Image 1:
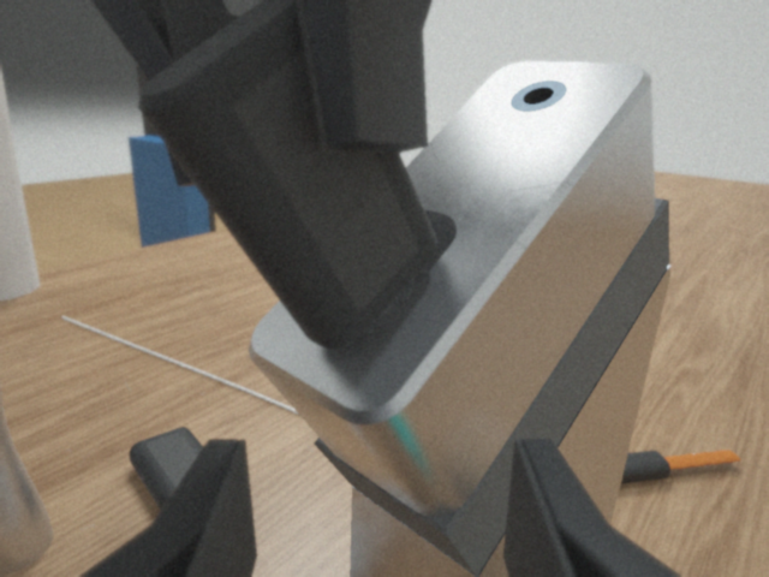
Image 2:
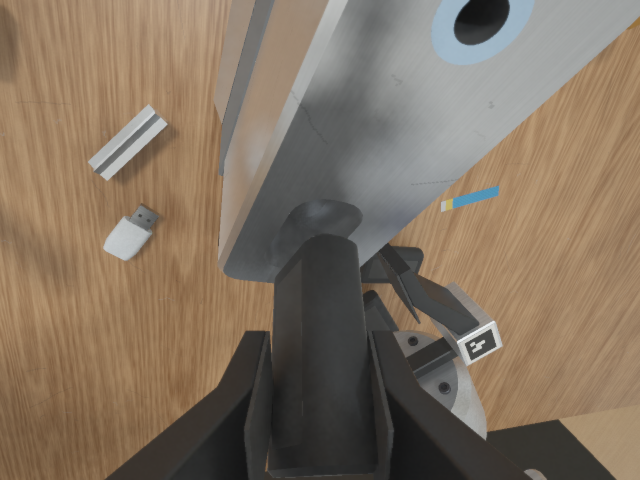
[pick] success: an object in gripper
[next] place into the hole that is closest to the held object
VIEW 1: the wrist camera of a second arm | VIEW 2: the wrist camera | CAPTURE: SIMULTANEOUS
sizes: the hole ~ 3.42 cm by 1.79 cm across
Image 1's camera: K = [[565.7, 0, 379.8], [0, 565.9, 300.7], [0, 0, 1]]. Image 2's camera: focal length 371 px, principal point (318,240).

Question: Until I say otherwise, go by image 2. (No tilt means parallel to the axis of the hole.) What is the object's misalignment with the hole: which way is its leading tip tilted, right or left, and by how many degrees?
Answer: Right, 3 degrees
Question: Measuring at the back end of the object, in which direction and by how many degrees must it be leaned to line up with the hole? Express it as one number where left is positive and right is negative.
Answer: -3°
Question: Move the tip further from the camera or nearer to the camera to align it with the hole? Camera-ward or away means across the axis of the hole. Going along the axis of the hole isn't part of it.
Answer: nearer
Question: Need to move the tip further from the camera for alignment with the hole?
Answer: no
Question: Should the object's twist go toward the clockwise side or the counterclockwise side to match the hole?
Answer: counterclockwise
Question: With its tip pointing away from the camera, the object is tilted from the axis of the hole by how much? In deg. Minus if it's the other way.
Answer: +2
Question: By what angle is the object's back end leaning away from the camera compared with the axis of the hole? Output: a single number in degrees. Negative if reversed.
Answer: -2
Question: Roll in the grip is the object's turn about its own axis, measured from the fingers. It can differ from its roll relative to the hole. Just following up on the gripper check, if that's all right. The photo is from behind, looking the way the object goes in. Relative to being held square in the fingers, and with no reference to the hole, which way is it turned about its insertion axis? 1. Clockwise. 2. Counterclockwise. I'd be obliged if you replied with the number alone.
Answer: 1
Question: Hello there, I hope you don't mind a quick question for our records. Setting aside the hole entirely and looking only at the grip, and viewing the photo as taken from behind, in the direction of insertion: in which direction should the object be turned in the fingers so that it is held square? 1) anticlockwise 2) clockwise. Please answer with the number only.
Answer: 1
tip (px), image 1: (374,289)
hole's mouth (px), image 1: (387,268)
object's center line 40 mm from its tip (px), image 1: (264,95)
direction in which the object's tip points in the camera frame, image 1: [0.38, 0.67, 0.63]
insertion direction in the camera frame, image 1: [0.35, 0.65, 0.68]
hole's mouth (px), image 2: (310,239)
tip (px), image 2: (313,261)
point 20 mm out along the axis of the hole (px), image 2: (315,315)
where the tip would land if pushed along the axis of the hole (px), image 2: (312,253)
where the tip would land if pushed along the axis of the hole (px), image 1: (378,298)
